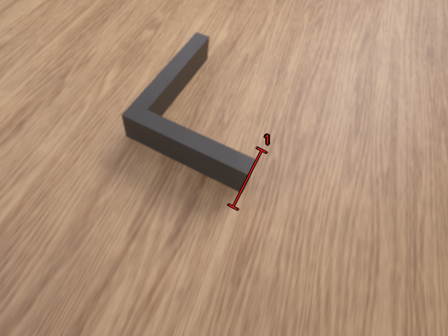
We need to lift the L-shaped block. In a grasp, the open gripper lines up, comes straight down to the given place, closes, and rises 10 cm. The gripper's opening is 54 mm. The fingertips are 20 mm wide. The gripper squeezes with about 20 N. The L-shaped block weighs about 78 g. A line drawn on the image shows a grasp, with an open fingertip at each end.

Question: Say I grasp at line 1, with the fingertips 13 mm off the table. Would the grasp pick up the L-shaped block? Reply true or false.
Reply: true
